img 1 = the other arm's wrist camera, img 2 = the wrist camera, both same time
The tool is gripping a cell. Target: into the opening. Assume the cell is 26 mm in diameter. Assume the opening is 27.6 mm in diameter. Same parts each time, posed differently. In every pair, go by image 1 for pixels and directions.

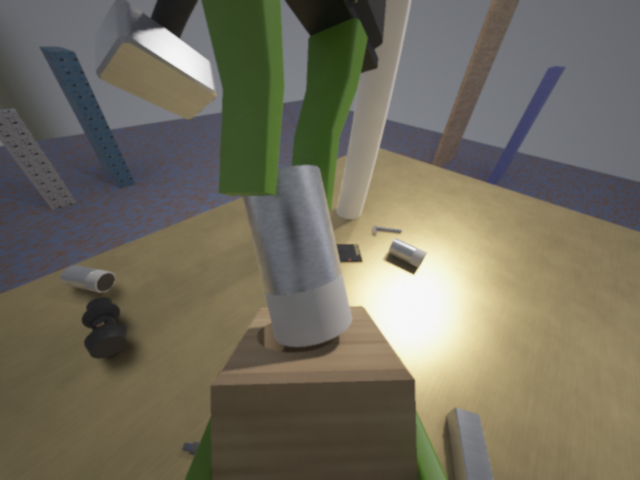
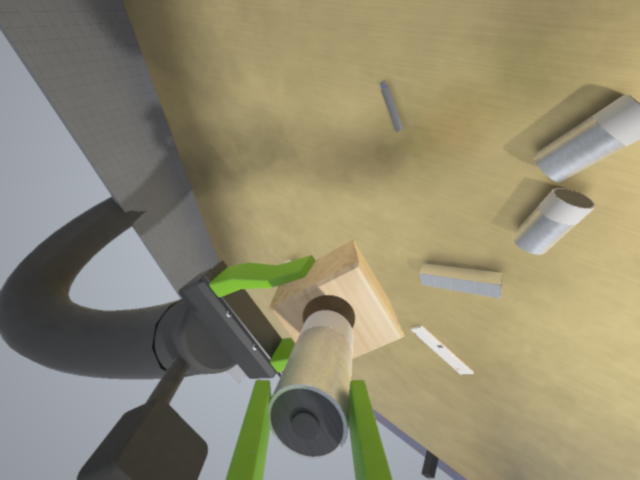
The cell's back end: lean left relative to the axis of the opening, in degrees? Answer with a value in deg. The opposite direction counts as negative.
11

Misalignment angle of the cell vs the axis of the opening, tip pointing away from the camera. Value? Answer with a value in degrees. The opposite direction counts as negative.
1

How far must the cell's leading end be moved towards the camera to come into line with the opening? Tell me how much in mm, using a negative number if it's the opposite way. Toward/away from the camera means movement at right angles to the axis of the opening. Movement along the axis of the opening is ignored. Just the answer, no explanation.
-4.0

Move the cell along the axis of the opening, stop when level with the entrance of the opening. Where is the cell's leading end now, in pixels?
[313, 336]

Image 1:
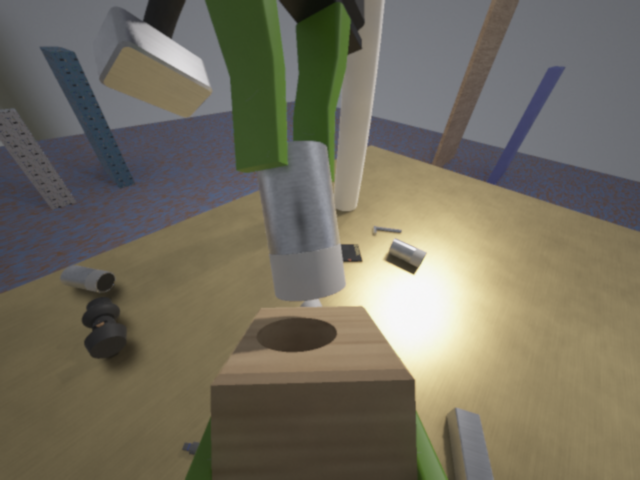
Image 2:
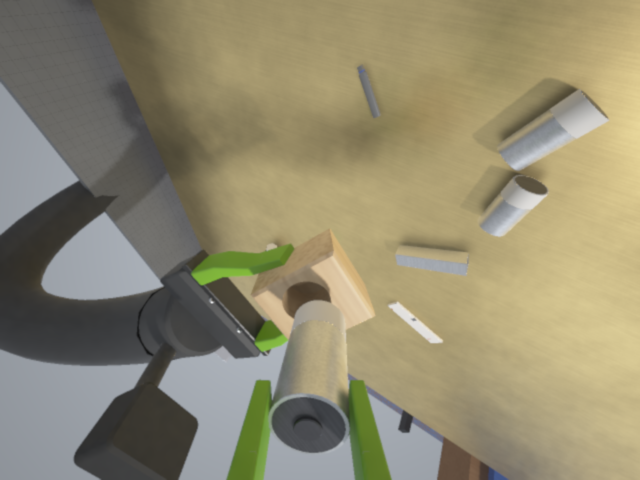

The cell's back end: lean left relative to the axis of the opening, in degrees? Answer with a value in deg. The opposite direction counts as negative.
7

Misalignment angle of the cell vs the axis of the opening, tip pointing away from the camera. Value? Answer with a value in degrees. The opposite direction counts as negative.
2

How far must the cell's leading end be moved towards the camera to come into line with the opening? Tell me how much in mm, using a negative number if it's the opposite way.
4.8

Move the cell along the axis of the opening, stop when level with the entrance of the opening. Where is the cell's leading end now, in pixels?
[311, 326]

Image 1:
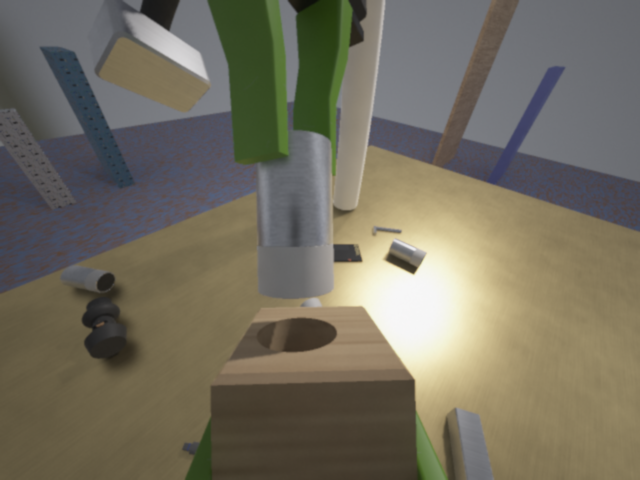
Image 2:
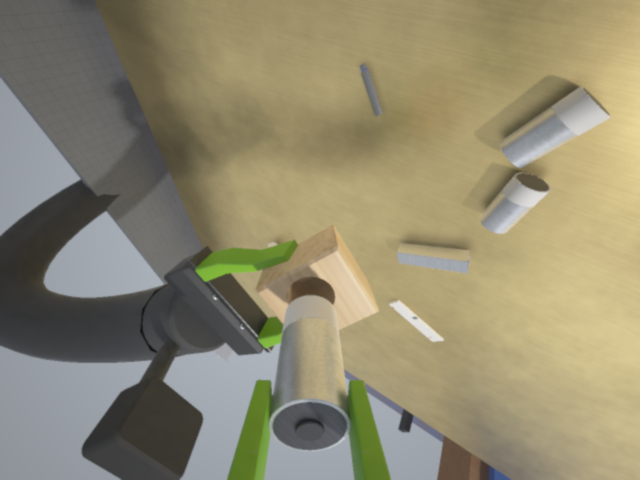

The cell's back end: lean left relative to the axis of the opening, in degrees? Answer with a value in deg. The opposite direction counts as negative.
0

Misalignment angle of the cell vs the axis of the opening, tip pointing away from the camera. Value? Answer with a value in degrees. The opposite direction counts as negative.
0

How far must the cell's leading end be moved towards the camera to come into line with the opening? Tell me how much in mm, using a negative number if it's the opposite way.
0.0

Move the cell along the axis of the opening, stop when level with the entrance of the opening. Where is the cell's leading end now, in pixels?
[297, 332]

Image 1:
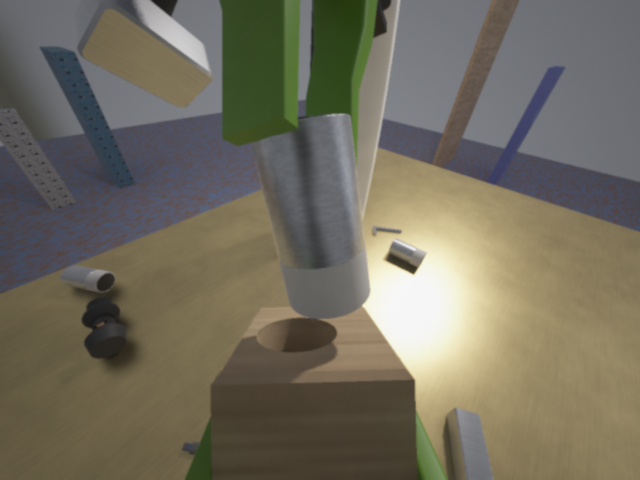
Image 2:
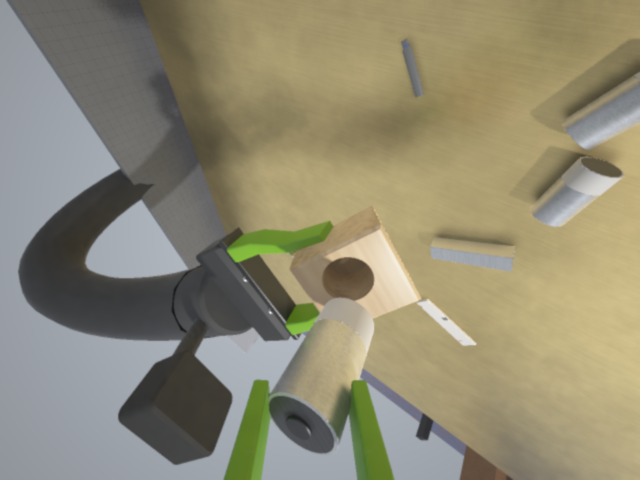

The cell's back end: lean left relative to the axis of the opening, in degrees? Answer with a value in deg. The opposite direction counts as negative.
9

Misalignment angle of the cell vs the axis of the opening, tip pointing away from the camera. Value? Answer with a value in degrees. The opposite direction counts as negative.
18

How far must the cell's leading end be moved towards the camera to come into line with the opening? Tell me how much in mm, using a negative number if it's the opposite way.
-6.8

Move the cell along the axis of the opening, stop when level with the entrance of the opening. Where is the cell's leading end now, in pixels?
[330, 340]

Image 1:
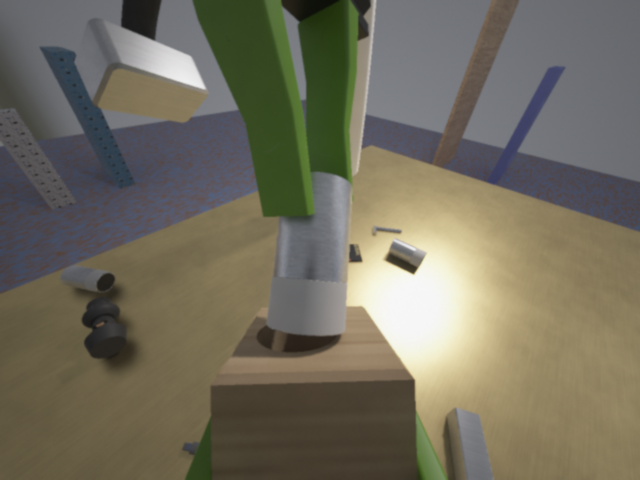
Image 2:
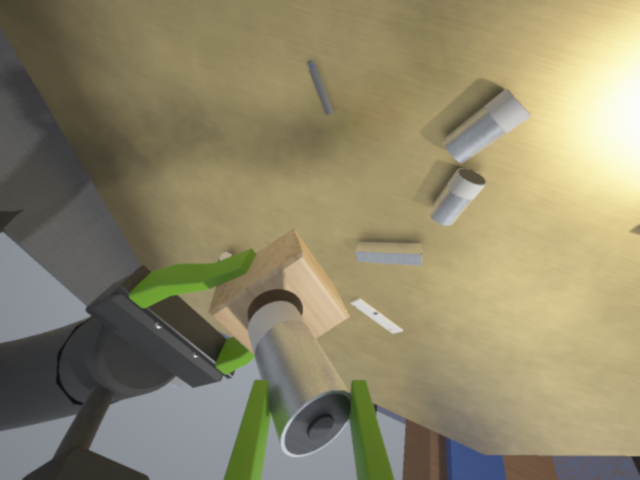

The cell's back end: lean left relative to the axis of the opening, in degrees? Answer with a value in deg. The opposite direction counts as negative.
-7

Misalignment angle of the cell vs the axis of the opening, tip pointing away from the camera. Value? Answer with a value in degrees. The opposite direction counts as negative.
-12

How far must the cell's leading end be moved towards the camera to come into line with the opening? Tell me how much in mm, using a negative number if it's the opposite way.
-3.4

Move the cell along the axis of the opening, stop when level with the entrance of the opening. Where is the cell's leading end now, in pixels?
[305, 336]
